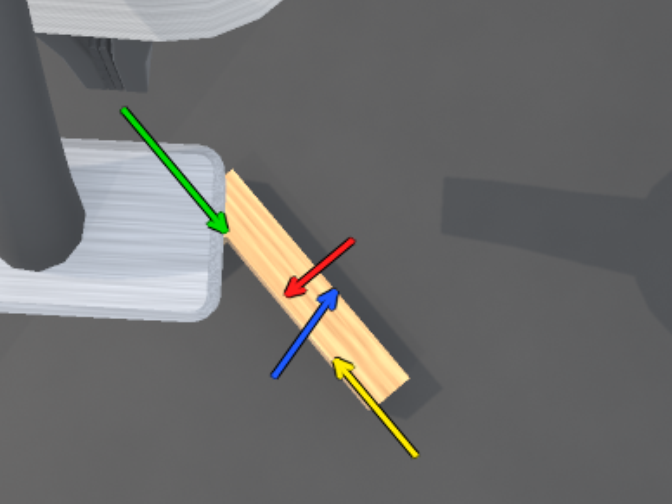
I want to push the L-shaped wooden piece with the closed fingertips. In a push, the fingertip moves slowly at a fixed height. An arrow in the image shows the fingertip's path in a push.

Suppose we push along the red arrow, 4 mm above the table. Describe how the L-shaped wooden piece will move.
It slides, and turns clockwise by about 20° (seen from above).
